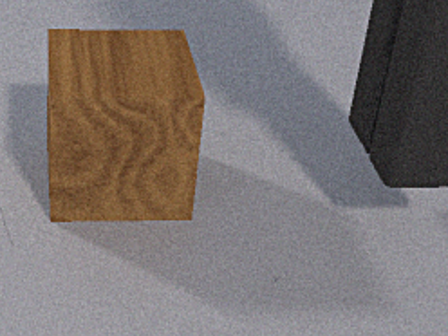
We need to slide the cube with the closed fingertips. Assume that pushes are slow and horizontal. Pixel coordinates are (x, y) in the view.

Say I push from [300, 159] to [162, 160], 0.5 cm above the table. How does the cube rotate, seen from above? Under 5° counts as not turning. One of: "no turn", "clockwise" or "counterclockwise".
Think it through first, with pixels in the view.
In the view, it goes mostly left.
The center of mass is at [118, 123]. Projected to the push's height, it's at [116, 161].
The push's line passes through the center of mass.
Pushing left, through the center of mass, slides it with almost no turn.
Answer: no turn
